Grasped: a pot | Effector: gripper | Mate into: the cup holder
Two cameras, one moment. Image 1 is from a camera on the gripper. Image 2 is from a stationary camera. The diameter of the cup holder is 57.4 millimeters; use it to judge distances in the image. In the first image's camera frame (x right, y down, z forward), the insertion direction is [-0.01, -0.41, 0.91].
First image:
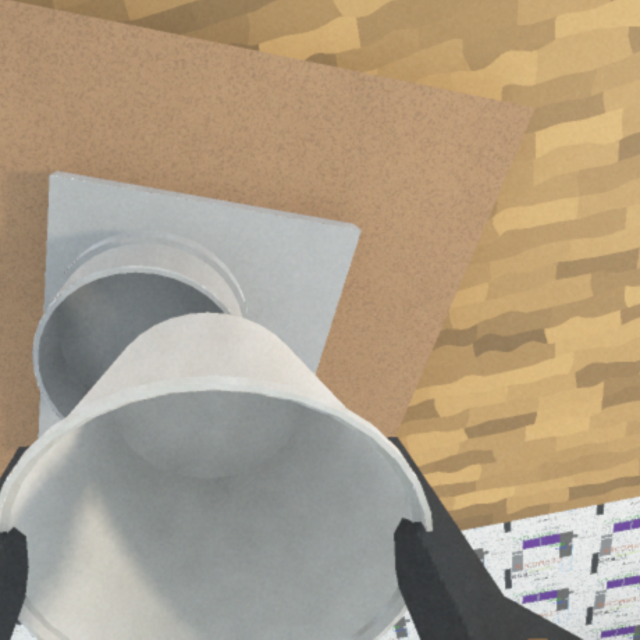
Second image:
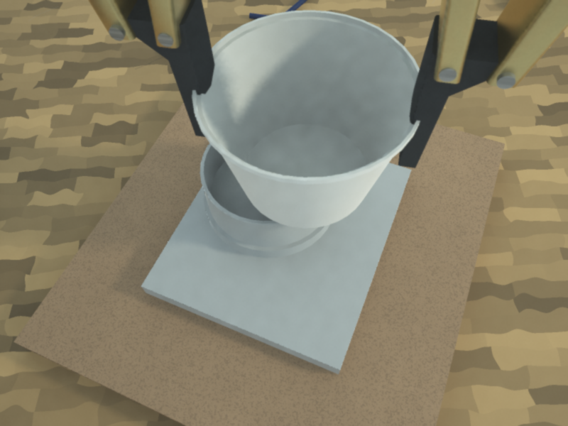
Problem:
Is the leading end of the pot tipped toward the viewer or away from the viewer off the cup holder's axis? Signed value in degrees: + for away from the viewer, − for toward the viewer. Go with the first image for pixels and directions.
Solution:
0
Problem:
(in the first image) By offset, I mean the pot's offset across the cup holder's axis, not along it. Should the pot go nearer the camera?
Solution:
Yes
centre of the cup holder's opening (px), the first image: (141, 369)
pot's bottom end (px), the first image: (207, 402)
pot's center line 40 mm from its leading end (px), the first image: (210, 523)
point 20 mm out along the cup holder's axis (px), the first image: (132, 412)
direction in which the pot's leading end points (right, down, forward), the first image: [-0.01, -0.41, 0.91]
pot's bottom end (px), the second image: (305, 172)
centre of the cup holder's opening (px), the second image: (267, 164)
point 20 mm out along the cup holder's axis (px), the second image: (265, 135)
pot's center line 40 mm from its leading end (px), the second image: (307, 105)
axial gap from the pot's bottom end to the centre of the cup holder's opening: 0.8 cm
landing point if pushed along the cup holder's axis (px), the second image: (305, 182)
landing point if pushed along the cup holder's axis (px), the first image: (206, 386)
